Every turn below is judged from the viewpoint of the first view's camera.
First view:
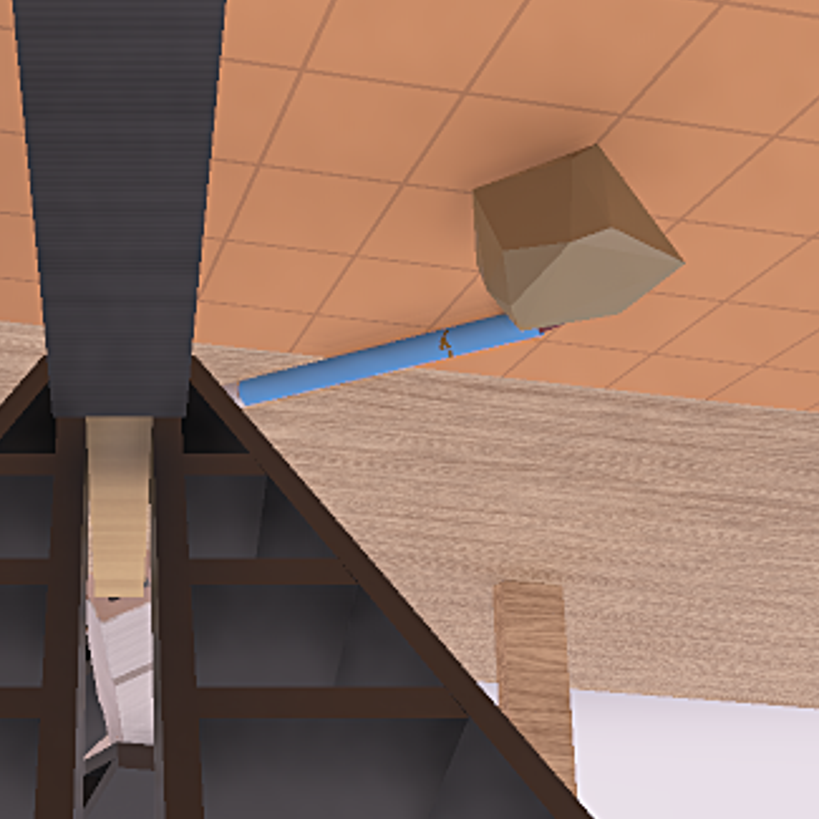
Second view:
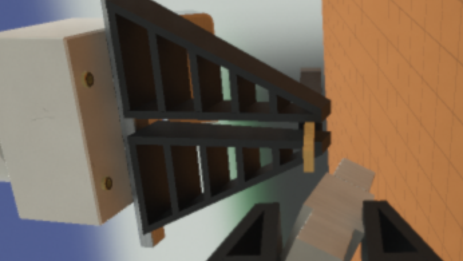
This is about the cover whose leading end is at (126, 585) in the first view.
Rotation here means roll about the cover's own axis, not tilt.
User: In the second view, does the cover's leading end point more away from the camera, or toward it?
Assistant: away
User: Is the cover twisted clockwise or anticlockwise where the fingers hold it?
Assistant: anticlockwise
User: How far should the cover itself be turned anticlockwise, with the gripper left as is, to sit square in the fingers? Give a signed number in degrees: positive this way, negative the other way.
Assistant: -25
